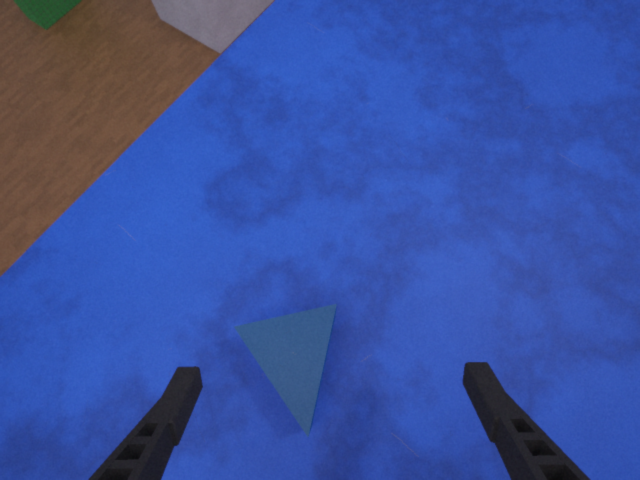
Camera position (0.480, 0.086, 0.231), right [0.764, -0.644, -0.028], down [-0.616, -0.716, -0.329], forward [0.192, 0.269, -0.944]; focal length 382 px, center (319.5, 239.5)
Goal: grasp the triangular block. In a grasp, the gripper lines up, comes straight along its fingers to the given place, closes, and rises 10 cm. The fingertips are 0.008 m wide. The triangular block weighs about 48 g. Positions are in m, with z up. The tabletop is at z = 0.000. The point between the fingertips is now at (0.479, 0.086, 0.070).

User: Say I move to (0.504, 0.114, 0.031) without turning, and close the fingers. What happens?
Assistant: It slips out as the fingers close.

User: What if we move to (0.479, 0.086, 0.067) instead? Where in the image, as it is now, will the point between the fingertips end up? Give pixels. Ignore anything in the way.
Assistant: (331, 375)

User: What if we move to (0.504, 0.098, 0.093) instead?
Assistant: (360, 302)
